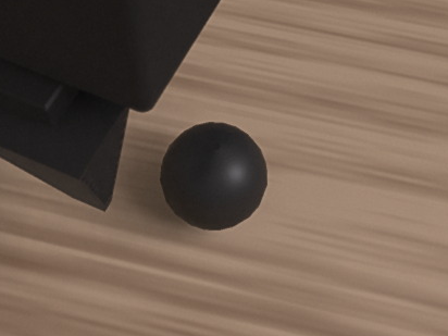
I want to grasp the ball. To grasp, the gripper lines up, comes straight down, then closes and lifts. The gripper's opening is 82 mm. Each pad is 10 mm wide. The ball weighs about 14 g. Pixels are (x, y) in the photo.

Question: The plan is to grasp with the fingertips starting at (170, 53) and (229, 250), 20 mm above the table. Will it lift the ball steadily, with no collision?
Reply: Yes
